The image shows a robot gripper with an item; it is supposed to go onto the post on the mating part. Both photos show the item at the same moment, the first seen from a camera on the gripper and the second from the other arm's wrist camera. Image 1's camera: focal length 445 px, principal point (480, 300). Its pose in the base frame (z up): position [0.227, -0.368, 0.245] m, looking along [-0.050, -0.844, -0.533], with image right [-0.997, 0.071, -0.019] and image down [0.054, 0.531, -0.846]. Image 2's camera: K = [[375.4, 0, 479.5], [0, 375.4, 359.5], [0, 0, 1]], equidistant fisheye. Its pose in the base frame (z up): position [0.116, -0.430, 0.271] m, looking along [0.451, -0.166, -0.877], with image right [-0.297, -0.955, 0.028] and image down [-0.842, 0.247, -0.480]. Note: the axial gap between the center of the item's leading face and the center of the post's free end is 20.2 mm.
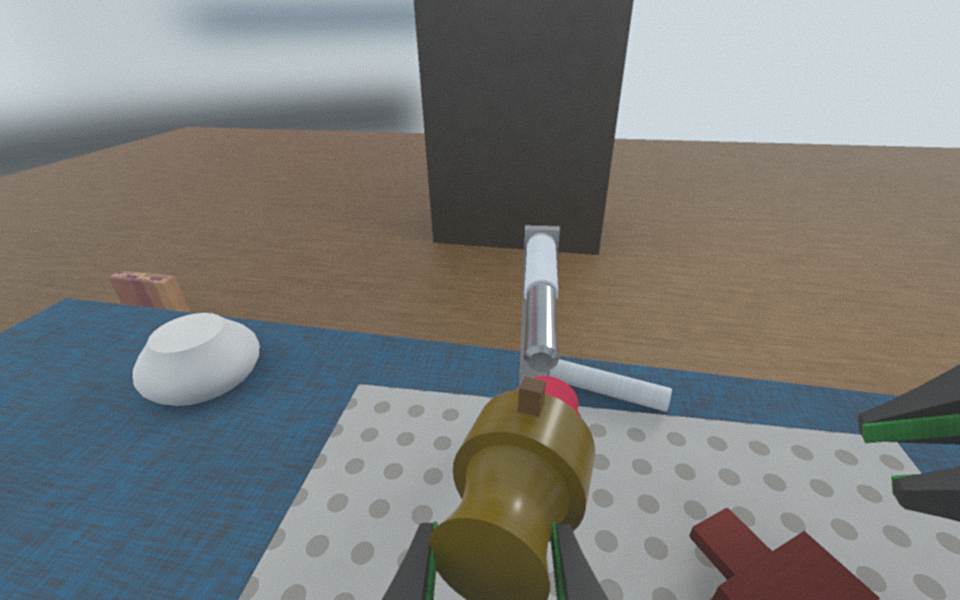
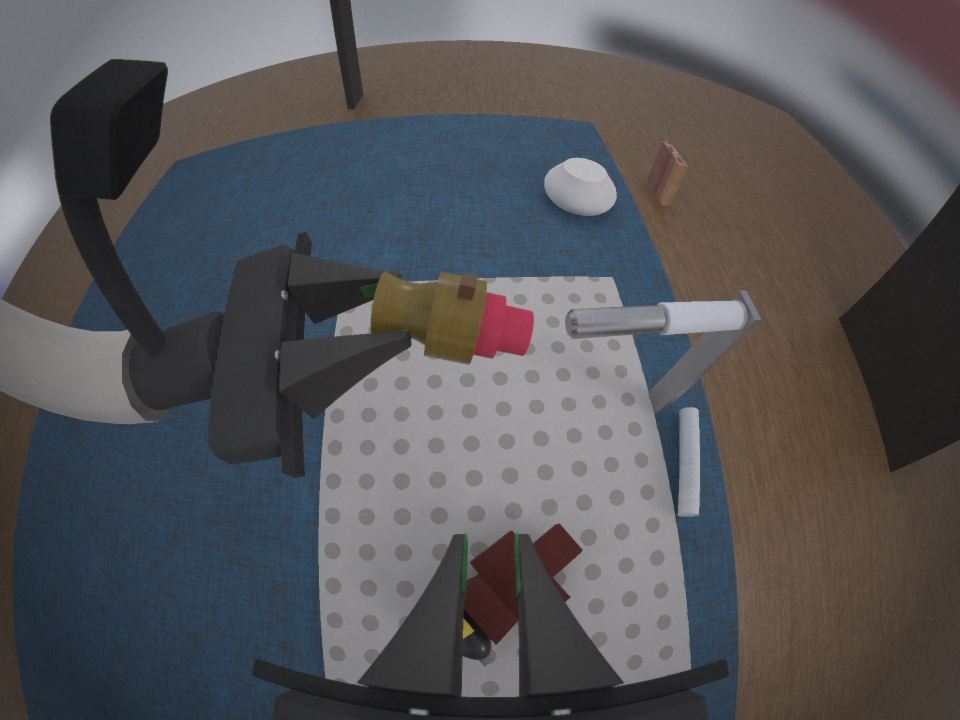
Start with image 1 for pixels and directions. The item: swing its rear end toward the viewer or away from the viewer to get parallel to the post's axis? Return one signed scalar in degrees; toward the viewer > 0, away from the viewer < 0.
-10
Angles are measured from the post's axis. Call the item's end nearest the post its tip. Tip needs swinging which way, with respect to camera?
Toward the camera.
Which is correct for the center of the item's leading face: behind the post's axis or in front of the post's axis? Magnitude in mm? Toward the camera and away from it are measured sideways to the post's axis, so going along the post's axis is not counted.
1 mm behind
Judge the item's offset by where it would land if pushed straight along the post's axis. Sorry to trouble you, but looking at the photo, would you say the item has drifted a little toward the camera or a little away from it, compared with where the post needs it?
away
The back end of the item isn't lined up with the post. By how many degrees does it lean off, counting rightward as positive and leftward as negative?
-13°
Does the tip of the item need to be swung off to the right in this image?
No.
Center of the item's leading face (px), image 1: (549, 400)
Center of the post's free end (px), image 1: (541, 362)
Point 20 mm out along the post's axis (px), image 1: (540, 398)
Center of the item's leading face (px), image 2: (527, 333)
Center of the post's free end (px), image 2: (568, 324)
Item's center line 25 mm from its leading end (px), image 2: (473, 322)
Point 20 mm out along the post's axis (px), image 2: (526, 327)
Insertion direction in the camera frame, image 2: [0.99, -0.09, 0.08]
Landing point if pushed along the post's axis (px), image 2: (569, 330)
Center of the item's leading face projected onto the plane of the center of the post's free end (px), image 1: (548, 363)
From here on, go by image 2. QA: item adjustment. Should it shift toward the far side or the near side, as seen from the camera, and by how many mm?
Far side, 1 mm
